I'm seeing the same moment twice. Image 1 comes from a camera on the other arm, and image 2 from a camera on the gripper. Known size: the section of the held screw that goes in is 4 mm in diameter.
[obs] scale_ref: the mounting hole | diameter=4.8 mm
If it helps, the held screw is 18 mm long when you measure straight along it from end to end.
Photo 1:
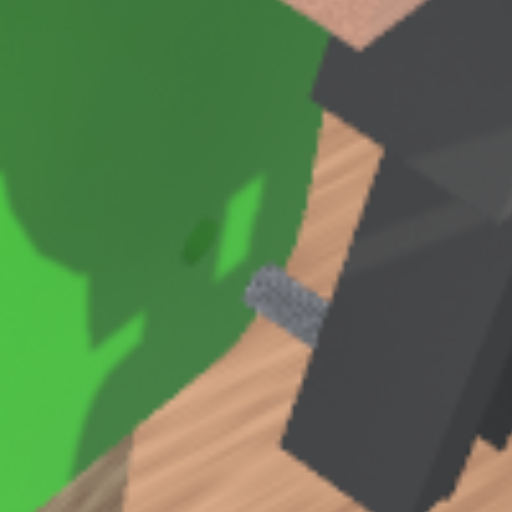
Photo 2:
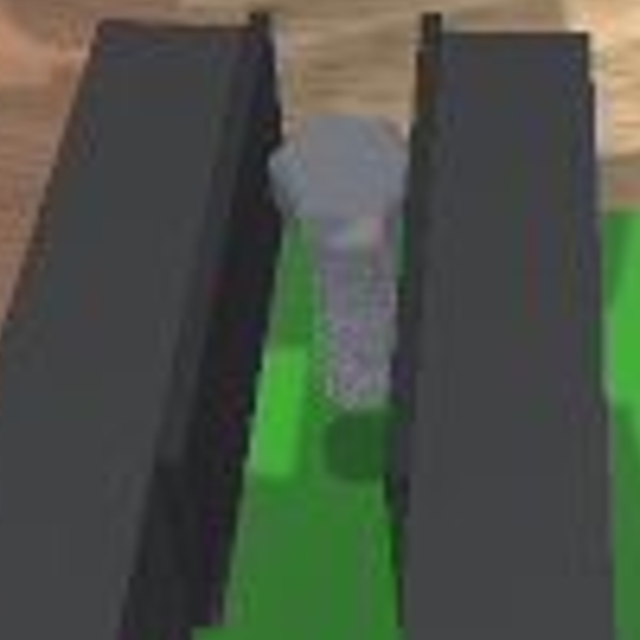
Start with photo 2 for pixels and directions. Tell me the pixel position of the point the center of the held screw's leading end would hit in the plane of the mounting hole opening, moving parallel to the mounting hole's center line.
(364, 434)
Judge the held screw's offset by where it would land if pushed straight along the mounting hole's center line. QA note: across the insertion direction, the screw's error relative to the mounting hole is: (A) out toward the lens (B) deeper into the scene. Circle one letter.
B
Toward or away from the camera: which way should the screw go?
Toward the camera
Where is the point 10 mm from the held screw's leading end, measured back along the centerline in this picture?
(350, 263)
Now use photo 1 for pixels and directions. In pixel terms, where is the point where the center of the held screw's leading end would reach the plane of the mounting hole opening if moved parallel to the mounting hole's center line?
(198, 249)
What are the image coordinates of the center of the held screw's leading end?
(258, 283)
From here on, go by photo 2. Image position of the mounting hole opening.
(362, 447)
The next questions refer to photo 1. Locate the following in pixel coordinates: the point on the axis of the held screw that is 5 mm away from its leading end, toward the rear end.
(306, 316)
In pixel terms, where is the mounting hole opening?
(200, 241)
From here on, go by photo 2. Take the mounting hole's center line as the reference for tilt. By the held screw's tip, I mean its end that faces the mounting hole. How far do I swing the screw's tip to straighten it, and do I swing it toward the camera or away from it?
3°, away from the camera
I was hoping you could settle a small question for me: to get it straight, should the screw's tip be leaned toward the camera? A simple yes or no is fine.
No
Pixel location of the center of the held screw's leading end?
(356, 378)
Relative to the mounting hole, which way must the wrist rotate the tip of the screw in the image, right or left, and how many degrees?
Right, 3 degrees
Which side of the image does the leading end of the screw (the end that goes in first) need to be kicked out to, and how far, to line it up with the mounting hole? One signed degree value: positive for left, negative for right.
-3°
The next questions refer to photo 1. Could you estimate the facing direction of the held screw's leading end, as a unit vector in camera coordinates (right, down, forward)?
[-0.74, -0.55, 0.40]
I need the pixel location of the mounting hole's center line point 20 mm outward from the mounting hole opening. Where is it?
(402, 357)
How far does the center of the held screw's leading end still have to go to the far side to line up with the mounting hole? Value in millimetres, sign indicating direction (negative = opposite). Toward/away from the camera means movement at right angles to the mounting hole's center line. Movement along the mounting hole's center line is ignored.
-0.6
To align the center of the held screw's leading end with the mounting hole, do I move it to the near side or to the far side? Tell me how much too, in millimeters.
Near side, 0.6 mm
